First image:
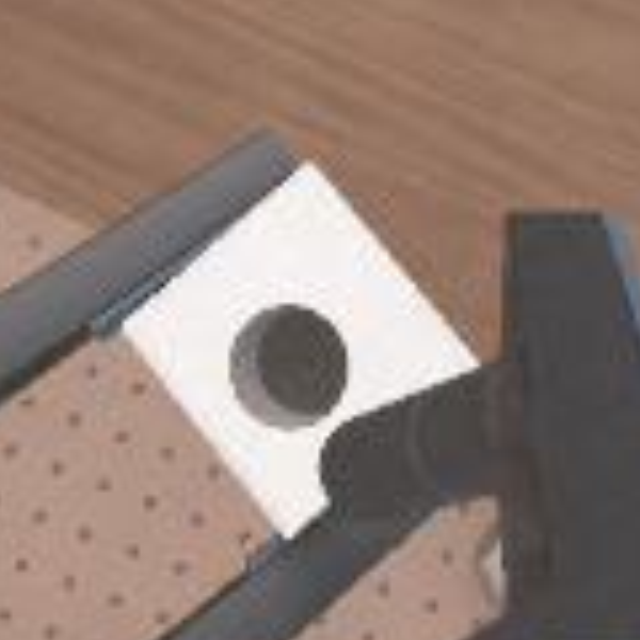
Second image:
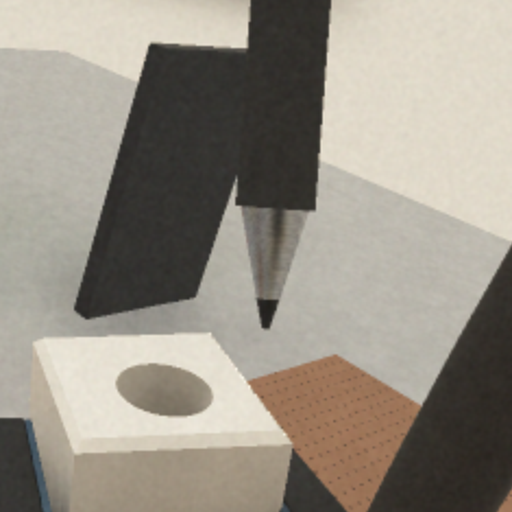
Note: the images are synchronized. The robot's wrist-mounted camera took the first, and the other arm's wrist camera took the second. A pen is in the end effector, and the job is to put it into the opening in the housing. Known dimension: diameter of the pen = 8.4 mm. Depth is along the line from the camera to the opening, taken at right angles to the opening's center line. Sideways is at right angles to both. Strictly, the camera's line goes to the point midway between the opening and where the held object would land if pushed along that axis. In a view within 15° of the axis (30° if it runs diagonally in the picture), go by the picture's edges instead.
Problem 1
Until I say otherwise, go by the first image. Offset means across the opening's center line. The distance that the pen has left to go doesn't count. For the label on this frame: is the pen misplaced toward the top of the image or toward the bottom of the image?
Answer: Bottom

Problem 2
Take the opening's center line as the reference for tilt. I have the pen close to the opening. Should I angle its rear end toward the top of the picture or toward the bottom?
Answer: Bottom

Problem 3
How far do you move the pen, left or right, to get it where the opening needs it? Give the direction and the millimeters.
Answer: 3.6 mm left

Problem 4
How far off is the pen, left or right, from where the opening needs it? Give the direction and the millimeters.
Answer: 3.6 mm right

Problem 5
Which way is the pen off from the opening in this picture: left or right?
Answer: right

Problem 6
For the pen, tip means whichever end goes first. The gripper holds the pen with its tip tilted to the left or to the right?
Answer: The tip is tilted to the left.

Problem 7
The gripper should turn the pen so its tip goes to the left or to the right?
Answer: So the tip goes to the right.

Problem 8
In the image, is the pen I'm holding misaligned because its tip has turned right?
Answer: No
